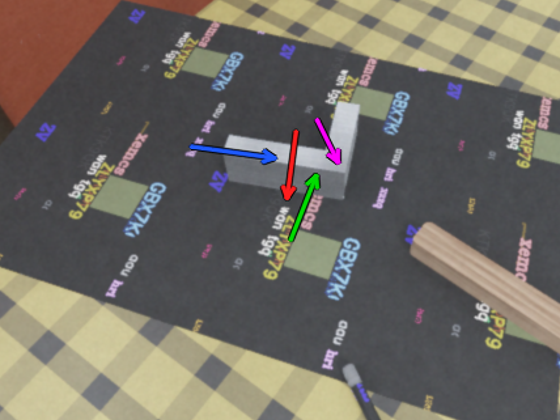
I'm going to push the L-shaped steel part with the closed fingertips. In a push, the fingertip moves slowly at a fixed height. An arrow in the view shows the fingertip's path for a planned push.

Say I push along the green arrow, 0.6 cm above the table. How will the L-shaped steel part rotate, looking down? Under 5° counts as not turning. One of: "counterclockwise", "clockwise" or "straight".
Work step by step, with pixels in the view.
The push goes from (290, 239) to (316, 175).
In the view, it goes mostly up.
The center of mass is at (306, 158). Projected to the push's height, it's at (307, 167).
The push's line passes right of the center of mass.
Pushing up, right of the center of mass, turns it counterclockwise.
Answer: counterclockwise
